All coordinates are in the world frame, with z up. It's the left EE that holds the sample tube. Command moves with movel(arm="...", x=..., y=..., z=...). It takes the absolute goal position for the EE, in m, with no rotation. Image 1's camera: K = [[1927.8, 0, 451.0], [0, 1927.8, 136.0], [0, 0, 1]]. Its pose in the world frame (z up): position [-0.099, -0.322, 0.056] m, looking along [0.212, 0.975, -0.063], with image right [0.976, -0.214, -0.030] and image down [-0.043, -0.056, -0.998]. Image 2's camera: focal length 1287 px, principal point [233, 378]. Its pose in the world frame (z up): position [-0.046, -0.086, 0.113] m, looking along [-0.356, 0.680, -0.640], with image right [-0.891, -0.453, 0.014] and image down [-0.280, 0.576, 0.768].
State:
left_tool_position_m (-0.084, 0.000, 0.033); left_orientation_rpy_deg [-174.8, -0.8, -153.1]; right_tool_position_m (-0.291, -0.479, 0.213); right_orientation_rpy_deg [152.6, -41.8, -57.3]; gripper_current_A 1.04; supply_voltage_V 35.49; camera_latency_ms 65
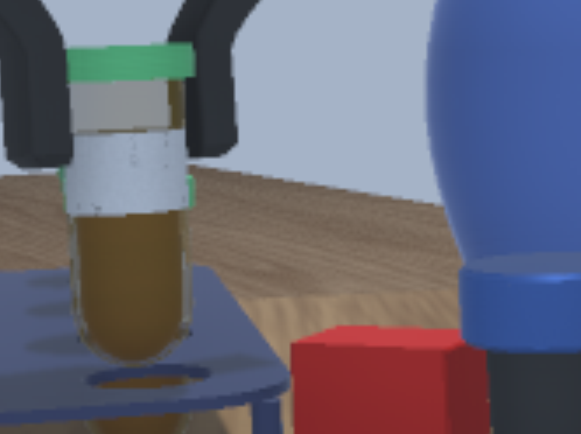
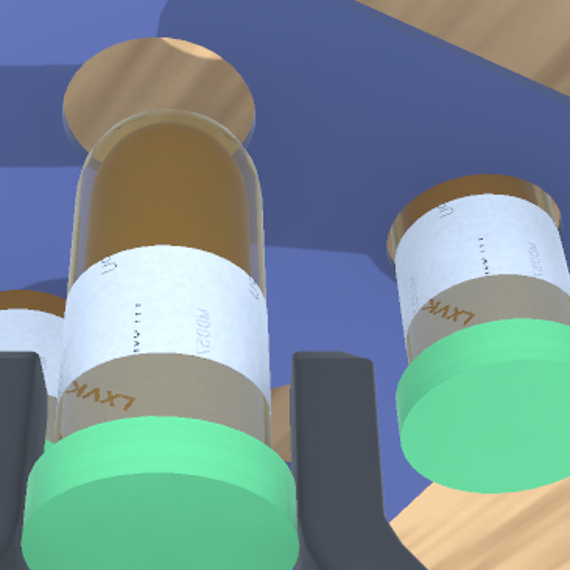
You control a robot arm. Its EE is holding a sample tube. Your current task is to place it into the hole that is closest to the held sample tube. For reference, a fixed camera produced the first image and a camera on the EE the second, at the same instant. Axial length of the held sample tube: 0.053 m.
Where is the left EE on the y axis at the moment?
0.000
